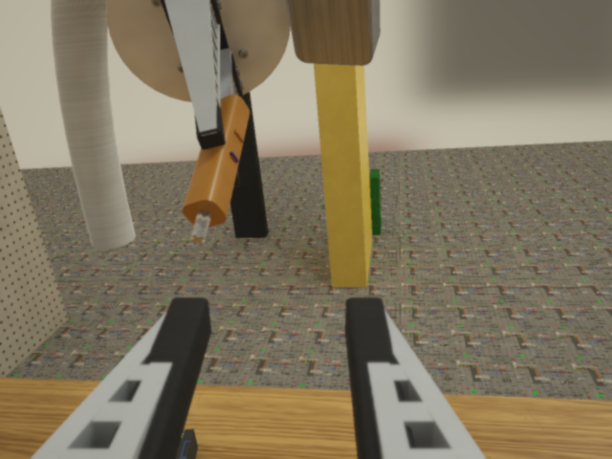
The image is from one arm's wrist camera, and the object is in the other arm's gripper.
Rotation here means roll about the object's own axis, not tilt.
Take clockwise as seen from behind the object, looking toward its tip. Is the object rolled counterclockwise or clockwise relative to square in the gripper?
clockwise
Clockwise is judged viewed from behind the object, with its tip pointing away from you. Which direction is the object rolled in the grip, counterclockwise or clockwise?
clockwise
